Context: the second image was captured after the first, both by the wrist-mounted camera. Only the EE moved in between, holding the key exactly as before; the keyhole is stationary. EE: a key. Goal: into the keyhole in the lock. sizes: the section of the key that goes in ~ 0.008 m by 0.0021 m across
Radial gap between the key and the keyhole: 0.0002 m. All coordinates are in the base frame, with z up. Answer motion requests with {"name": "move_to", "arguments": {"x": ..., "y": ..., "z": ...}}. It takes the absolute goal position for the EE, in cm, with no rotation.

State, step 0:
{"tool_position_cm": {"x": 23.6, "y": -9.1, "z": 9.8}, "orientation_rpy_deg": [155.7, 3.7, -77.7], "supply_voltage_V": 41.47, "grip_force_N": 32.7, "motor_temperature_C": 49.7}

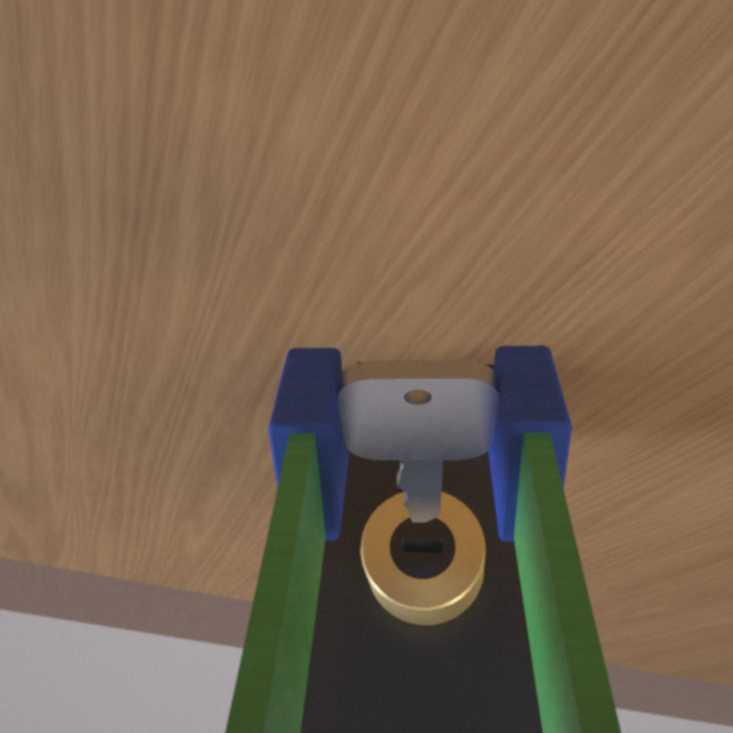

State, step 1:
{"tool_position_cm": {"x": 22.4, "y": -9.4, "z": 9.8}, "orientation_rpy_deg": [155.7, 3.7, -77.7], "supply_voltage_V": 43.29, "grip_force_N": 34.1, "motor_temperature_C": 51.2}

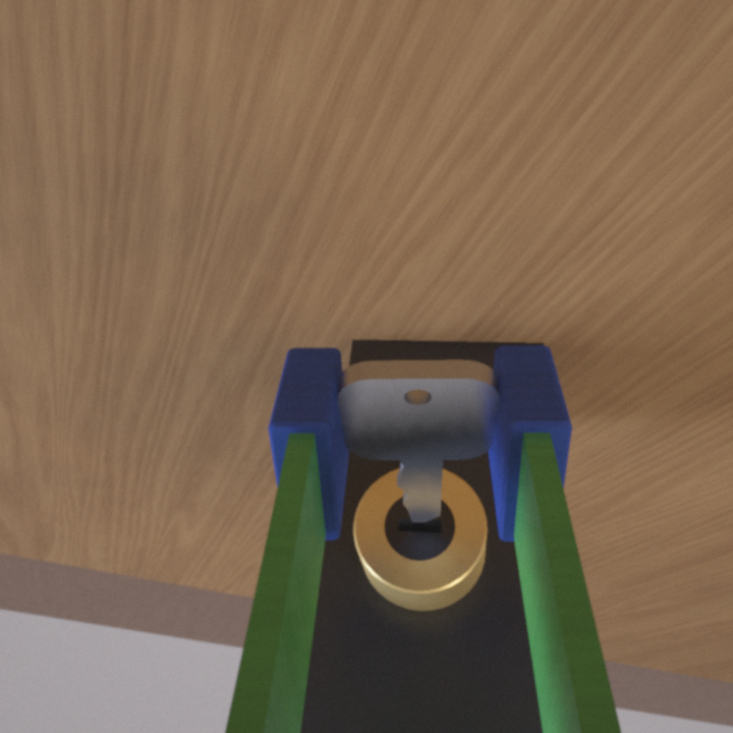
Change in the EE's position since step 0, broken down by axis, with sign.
{"x": -1.2, "y": -0.3, "z": 0.0}
